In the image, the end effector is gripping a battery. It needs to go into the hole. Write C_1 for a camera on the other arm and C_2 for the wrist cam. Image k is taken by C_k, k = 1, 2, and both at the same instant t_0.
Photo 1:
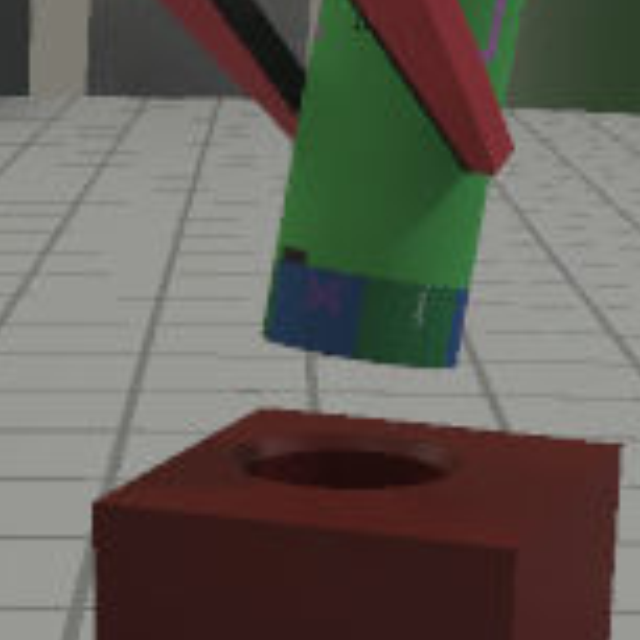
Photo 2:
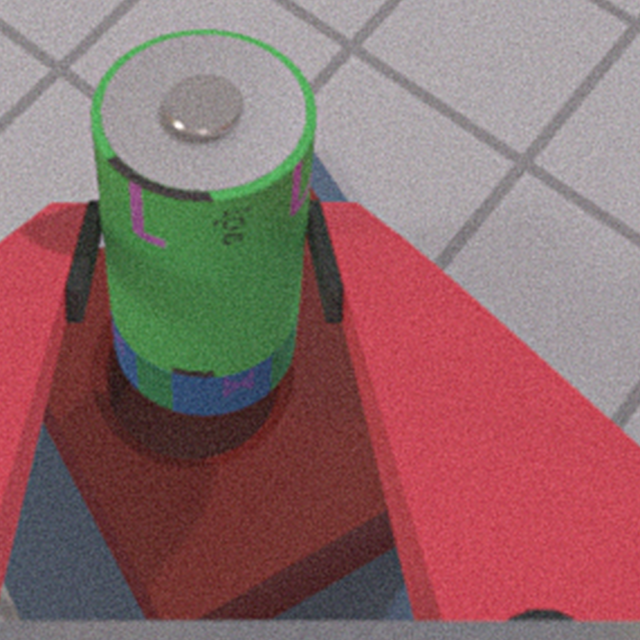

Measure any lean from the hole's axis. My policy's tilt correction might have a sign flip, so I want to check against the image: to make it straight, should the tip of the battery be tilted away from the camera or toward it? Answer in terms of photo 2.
The tip should be tilted away from the camera.

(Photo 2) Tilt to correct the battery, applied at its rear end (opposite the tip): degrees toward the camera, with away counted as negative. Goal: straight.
10°

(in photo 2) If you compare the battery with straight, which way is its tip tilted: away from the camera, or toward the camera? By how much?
Toward the camera, 10 degrees

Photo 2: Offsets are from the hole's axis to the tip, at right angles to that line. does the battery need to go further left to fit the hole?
yes

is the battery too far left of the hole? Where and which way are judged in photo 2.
no
